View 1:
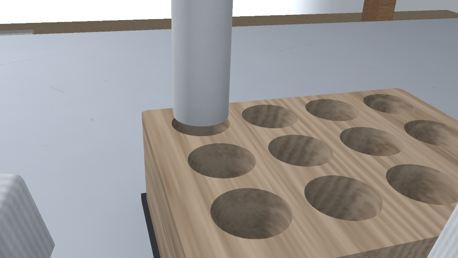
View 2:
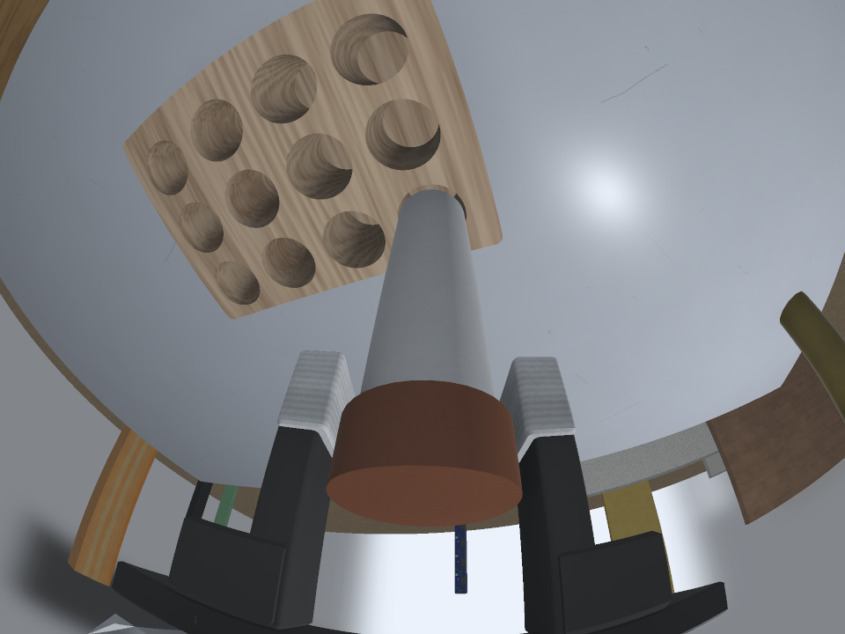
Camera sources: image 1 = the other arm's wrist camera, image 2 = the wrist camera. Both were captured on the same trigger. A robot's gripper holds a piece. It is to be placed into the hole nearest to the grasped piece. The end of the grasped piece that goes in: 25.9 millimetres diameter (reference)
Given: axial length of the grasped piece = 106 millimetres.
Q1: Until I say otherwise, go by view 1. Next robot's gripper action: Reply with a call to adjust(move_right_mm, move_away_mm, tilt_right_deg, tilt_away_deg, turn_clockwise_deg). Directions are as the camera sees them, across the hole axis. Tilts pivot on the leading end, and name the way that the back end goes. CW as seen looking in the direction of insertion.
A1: adjust(0.0, 0.4, 0, 0, 0)
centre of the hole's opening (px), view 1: [201, 122]
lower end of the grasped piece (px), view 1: [201, 116]
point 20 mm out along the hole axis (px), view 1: [201, 83]
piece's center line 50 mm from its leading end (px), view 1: [202, 8]
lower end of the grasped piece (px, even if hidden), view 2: [431, 219]
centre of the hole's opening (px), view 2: [432, 216]
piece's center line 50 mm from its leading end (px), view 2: [430, 293]
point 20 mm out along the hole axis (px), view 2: [431, 238]
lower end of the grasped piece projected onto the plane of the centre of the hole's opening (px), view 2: [432, 215]
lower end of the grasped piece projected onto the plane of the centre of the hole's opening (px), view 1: [200, 123]
